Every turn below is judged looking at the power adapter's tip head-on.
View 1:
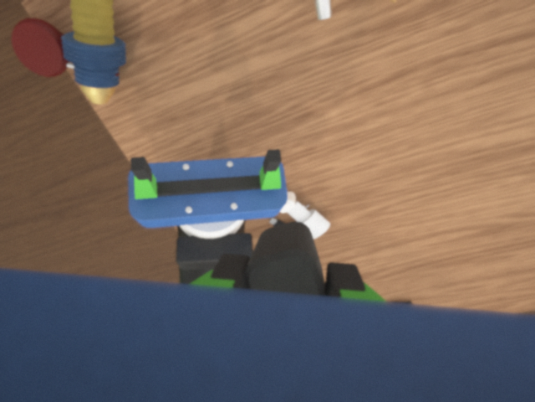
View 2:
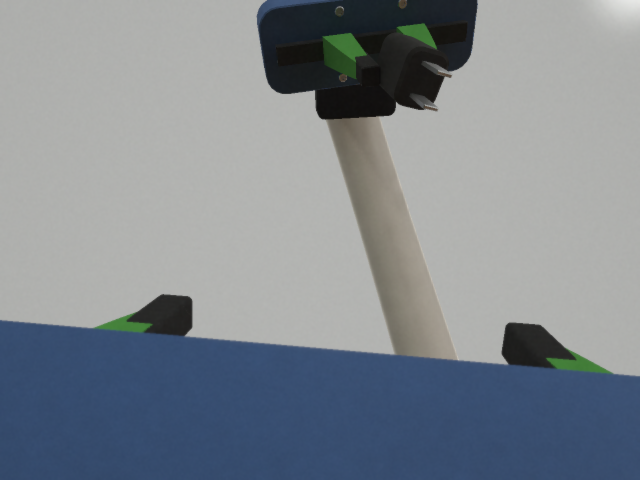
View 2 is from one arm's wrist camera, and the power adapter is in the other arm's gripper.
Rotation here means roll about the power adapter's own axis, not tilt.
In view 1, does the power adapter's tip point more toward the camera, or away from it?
away
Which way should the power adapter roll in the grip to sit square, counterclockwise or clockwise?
counterclockwise
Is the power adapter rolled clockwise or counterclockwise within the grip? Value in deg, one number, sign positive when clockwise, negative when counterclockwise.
21
